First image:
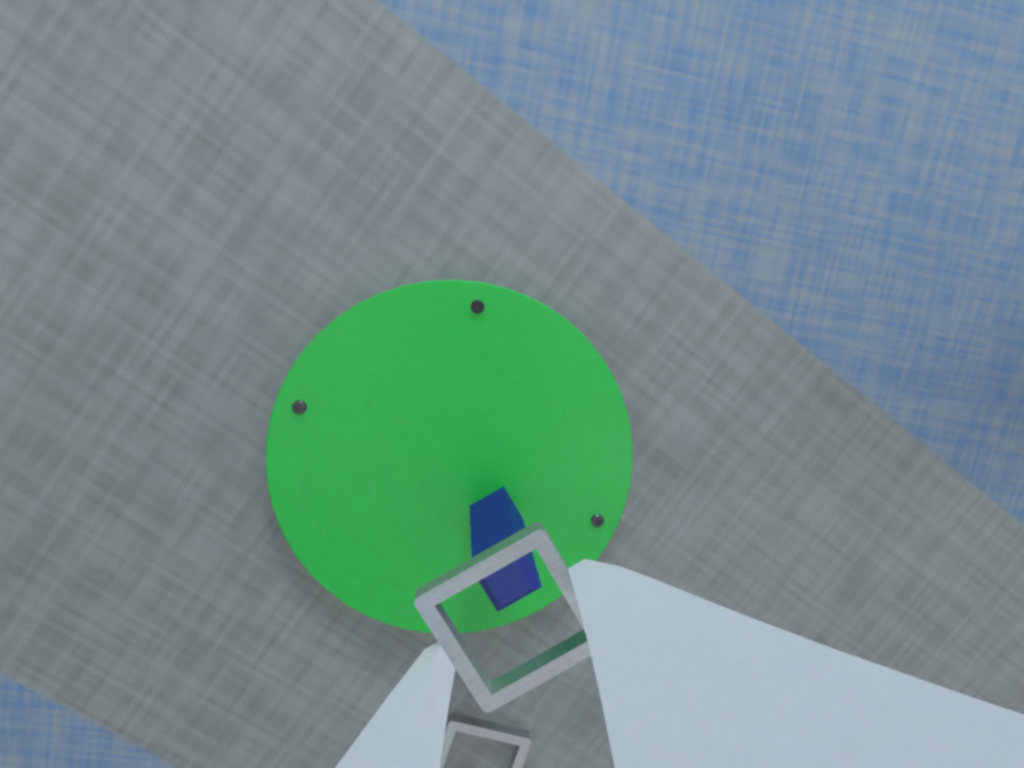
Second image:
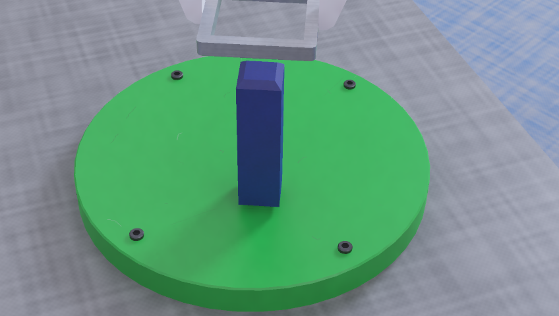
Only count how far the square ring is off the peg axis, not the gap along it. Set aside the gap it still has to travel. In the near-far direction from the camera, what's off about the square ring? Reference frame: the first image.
It's too near the camera.

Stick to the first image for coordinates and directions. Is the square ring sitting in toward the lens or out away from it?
in
